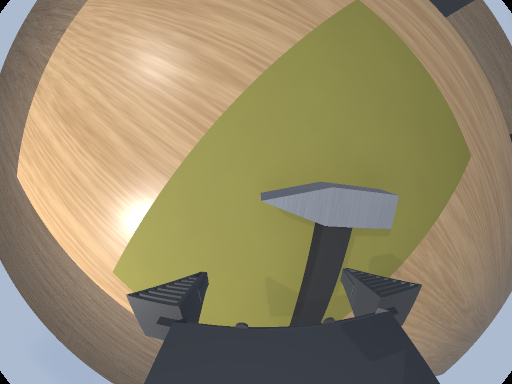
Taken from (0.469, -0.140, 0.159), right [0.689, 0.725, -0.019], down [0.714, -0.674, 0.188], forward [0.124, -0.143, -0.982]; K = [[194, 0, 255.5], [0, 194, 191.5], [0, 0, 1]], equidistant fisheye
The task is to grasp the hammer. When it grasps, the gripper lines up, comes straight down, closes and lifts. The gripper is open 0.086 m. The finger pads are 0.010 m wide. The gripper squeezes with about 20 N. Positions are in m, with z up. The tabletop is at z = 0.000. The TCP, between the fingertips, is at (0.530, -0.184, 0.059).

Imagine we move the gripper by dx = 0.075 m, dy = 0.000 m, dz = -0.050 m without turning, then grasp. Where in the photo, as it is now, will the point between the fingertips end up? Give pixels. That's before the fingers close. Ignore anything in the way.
(321, 290)

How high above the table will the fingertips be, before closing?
0.009 m

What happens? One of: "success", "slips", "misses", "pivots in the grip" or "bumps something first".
pivots in the grip

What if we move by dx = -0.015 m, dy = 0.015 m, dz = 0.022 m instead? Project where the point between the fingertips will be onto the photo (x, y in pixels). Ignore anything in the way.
(283, 271)
